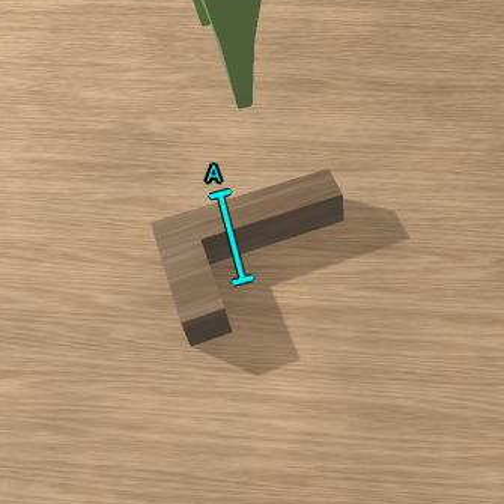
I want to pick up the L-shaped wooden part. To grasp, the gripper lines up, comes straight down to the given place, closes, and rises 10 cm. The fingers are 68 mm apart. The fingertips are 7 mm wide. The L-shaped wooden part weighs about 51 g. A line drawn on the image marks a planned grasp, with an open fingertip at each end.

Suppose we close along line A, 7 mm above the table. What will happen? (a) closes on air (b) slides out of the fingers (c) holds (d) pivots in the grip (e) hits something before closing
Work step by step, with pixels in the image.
Open fingertips: [220, 194] and [242, 280]
Way in: clear.
The fingers overlap it by 17 mm from their tips.
Width at the pads: 23 mm
Once gripped, the pads press on it about 5° from head-on.
Weight: about 51 g
Center of mass: [234, 242], 11 mm horizontally from the middle of where it's gripped
The pads can hold that.
Answer: c
